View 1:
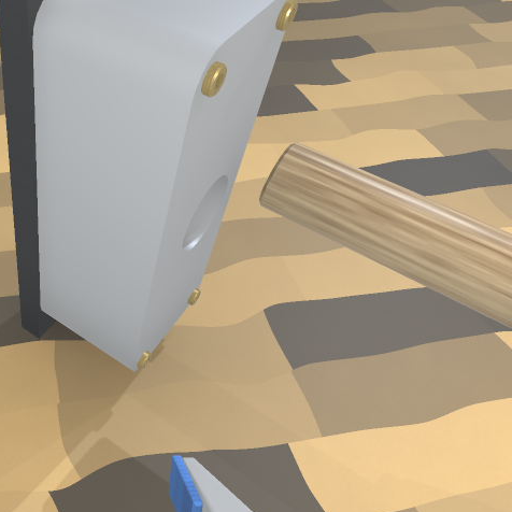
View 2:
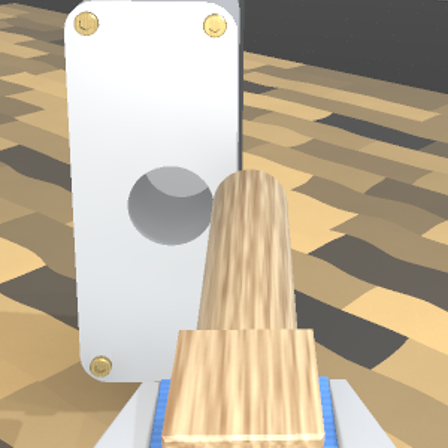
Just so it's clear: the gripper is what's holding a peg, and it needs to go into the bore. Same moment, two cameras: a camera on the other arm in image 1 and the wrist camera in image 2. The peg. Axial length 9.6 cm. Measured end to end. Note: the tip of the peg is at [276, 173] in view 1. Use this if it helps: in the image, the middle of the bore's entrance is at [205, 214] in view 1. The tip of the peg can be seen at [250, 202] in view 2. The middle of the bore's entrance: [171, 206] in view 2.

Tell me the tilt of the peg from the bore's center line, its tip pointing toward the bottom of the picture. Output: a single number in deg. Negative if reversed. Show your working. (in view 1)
Tip at [276, 173]
50 mm back along its center line: [483, 268]
If it were straight, that would be at [486, 264]
The difference has a component of 4.8 px toward the bottom of the picture
At about 4.72 px/mm, that's 4.8 / 4.72 = 1.0 mm
Its rear end leans asin(1.0 / 50) = 1° that way, so its tip points toward the top of the picture
=> -1
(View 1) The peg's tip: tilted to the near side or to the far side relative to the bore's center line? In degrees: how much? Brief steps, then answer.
If it were straight, the peg would be seen about 81° from end-on
It's seen about 82° from end-on
Its rear end leans 82 - 81 = 1° to the far side, so its tip points to the near side
=> near side, 1°
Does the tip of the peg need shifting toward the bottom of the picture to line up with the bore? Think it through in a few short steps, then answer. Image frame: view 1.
Tip at [276, 173], bore at [205, 214]
Gap along the axis ≈ 8.6 mm
Pushed straight in, it lands at [245, 160]
Its miss has a component of 66.3 px toward the top of the picture
Scale that way ≈ 3.94 px/mm
Offset = 66.3 / 3.94 = 16.8 mm
=> yes
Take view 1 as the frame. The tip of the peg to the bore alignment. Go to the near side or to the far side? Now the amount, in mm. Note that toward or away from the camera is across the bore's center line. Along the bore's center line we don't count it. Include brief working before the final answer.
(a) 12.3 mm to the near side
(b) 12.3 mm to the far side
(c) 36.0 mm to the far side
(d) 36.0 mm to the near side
View 1: tip at [276, 173], bore at [205, 214]
View 2: tip at [250, 202], bore at [171, 206]
Let g be the gap along the axis, d the offset away from view 1's camera, and s the offset downward in view 1
s ≈ -16.8 mm
In view 1 it looks 10.9 mm out along the axis: 0.98 g + 0.22 d + 0.01 s = 10.9
In view 2 it looks 18.7 mm across the axis (right is positive): 0.89 d - 0.46 s = 18.7
Solving: g = 8.5 mm, d = 12.3 mm
=> a
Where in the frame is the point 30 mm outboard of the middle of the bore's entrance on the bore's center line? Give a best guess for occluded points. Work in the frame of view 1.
[319, 270]
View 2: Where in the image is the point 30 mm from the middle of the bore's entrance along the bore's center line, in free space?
[158, 261]
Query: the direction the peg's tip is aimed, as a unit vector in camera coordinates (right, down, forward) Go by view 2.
[-0.05, -0.28, 0.96]
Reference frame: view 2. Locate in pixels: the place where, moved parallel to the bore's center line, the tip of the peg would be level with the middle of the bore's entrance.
[250, 188]
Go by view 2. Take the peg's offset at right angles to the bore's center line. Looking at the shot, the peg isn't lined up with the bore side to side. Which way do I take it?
Left
